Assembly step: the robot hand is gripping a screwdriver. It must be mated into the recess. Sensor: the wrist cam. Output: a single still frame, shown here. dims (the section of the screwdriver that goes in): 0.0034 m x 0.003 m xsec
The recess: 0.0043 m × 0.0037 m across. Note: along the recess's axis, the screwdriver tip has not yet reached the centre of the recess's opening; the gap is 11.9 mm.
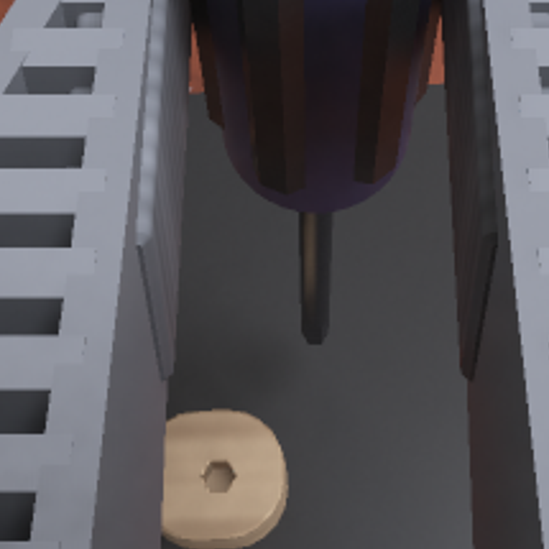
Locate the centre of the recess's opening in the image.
[218, 475]
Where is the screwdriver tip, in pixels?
[315, 332]
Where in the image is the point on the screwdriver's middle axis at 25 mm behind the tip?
[315, 284]
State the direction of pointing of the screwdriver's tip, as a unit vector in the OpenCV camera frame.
[0.00, 0.44, 0.90]
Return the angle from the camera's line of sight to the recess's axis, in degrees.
14
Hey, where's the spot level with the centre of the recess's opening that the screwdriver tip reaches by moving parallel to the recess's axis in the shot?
[320, 358]
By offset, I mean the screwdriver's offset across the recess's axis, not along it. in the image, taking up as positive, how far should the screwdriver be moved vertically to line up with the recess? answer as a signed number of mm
-14.9 mm
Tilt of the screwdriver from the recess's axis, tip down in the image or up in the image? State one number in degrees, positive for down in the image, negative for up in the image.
-4
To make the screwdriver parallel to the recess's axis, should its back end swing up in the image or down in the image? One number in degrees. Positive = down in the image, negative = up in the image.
-4
